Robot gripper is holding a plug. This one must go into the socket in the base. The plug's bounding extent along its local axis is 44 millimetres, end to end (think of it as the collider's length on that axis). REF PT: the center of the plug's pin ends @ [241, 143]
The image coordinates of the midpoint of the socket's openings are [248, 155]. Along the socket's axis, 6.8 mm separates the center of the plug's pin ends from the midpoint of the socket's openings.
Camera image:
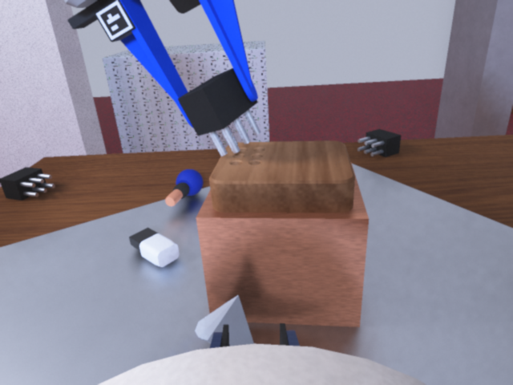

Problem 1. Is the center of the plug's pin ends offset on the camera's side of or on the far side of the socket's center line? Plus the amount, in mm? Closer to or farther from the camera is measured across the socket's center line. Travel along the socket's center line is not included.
4.9 mm to the far side

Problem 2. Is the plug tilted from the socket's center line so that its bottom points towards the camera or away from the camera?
towards

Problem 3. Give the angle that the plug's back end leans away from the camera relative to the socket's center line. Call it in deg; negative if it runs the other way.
+3

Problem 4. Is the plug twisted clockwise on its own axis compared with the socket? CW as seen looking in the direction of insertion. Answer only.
yes

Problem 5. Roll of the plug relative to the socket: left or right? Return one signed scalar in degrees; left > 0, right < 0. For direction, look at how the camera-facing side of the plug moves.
+31

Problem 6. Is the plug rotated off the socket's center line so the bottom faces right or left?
right

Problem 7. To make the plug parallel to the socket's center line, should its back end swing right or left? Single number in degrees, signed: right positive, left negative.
+23

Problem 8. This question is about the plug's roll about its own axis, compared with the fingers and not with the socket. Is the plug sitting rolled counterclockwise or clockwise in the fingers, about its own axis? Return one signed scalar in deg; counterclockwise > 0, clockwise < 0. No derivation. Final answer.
-31
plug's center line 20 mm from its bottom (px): [227, 116]
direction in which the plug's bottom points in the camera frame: [0.44, 0.82, 0.36]
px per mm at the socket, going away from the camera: 0.5
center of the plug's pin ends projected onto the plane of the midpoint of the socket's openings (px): [241, 153]
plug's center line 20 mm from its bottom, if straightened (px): [238, 113]
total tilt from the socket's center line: 23 deg
